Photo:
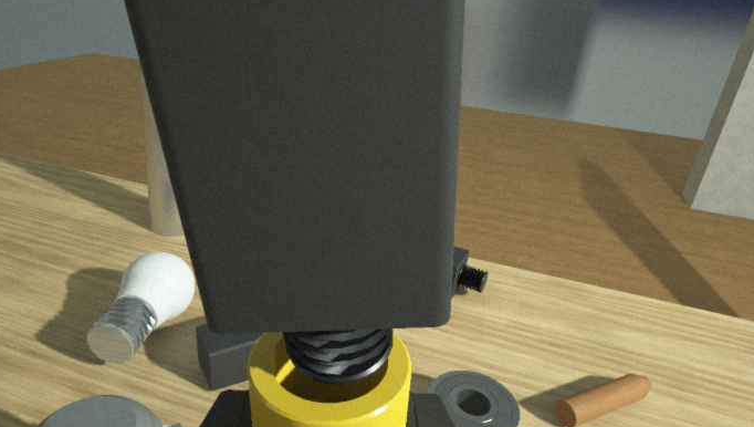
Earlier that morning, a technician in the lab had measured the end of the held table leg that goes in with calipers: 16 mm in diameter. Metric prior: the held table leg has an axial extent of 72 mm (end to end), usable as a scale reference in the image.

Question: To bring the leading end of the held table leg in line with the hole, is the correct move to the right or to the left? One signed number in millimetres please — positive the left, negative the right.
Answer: 1.5

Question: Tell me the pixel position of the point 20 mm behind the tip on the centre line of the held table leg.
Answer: (329, 232)

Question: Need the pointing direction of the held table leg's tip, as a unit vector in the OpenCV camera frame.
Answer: [0.06, 0.83, 0.56]

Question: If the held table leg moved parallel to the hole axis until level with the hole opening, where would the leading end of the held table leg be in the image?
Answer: (339, 354)

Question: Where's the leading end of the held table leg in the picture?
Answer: (340, 343)

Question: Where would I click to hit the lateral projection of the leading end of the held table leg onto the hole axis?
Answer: (329, 347)

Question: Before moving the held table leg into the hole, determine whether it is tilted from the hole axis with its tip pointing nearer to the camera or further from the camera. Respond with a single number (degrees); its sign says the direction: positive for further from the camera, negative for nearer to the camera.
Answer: 7.0

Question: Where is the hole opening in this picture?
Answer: (329, 358)

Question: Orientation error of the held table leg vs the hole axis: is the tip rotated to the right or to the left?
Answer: Right

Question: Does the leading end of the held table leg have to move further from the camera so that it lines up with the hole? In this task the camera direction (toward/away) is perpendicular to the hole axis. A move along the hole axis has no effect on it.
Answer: No

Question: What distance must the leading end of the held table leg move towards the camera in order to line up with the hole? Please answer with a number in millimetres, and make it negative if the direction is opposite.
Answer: 0.8
